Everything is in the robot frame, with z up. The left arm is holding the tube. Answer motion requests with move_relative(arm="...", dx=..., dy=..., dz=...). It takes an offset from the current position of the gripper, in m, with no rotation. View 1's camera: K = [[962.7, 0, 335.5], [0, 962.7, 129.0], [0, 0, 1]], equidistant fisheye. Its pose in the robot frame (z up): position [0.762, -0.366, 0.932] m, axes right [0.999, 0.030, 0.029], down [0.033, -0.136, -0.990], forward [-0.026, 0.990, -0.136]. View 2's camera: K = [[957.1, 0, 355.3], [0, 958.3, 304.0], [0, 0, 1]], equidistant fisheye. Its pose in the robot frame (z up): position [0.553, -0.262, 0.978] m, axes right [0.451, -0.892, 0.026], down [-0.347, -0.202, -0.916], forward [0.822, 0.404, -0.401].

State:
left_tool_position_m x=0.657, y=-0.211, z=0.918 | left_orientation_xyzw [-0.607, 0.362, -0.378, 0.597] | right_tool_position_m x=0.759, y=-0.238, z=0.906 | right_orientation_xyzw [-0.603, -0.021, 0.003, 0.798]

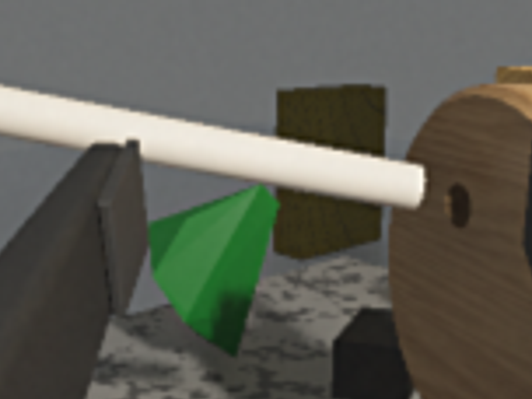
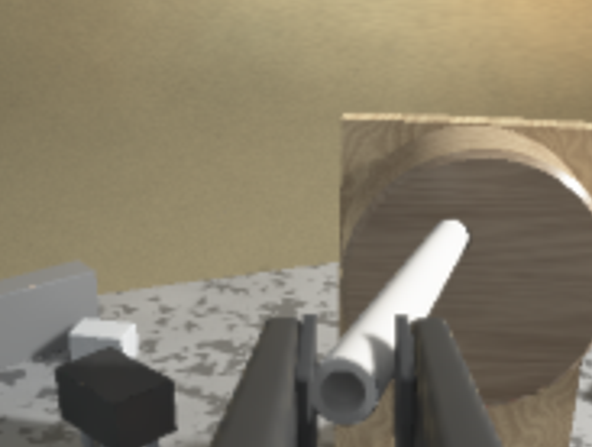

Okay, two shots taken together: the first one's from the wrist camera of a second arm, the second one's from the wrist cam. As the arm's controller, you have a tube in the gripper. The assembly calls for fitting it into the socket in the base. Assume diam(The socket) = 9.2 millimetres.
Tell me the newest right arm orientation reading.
[-0.603, -0.021, 0.003, 0.798]

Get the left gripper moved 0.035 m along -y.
move_relative(arm="left", dx=0.000, dy=-0.035, dz=0.000)
